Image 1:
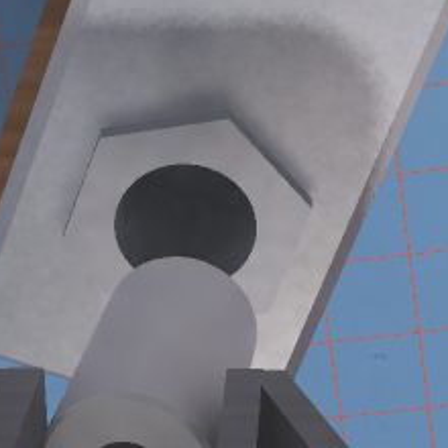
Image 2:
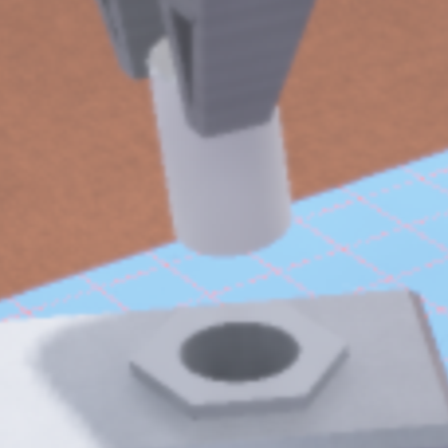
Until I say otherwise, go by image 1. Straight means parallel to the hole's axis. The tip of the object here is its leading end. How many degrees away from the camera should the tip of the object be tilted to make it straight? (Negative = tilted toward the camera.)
-7°
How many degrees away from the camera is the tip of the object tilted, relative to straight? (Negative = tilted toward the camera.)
7°
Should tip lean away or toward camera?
toward
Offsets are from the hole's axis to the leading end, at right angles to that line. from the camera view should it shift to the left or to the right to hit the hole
to the left
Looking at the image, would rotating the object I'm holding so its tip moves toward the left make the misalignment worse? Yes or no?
No
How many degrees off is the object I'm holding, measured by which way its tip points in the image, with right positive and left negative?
6°
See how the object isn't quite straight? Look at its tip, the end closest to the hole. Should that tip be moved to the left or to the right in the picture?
Left
